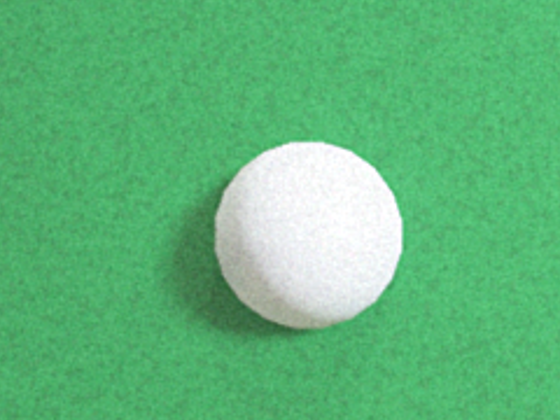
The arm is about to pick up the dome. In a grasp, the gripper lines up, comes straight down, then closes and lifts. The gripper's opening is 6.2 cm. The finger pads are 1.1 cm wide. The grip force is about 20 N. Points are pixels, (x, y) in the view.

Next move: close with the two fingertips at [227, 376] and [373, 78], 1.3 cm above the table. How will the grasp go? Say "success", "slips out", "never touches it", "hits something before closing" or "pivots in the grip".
slips out
